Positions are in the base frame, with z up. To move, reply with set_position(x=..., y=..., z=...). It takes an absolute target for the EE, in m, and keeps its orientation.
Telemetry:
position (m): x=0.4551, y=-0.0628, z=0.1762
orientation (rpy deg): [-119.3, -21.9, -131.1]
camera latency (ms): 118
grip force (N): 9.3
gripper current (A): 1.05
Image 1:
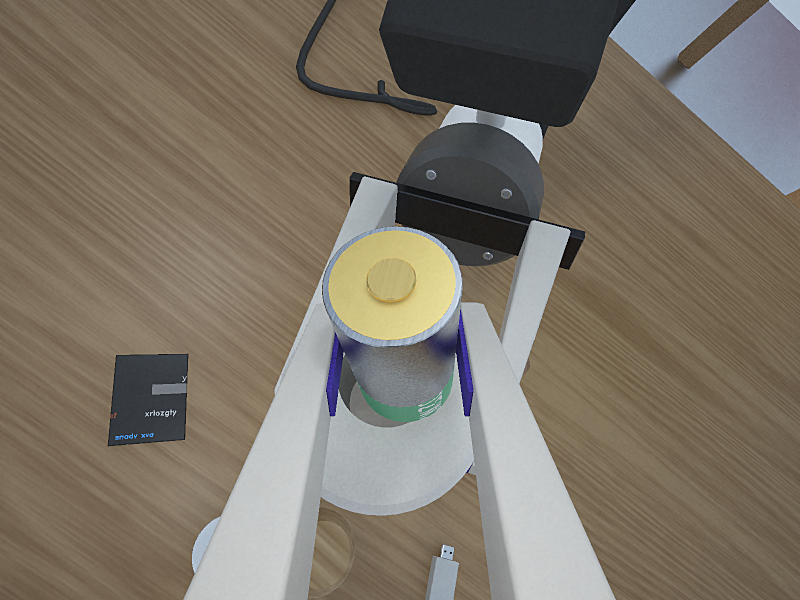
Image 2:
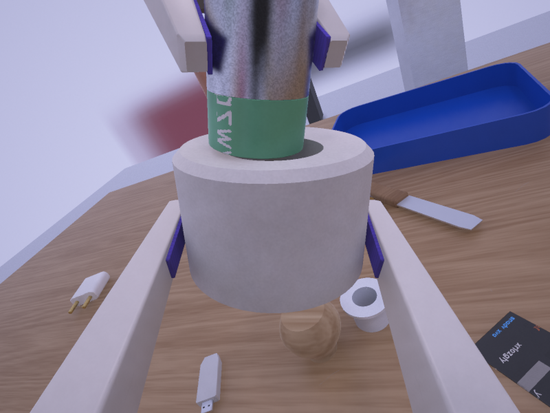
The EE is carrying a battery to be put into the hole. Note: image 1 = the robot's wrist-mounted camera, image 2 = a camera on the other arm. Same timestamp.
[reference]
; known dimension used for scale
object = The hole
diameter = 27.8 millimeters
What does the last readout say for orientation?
[-119.3, -21.9, -131.1]
